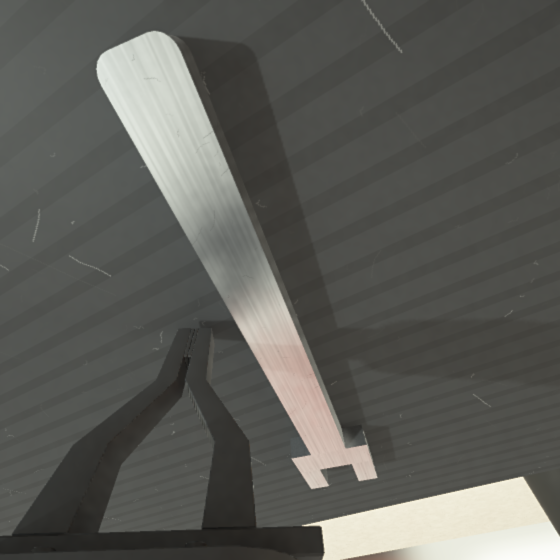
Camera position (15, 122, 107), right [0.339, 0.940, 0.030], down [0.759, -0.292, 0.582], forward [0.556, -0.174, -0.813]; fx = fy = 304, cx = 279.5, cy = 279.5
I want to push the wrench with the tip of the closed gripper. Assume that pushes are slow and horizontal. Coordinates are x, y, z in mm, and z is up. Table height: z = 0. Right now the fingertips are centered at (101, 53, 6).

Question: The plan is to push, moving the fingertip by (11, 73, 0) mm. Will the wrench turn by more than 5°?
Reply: Yes

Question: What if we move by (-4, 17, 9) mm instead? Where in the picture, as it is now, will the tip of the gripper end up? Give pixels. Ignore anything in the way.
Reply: (222, 335)

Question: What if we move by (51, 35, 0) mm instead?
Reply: (300, 382)
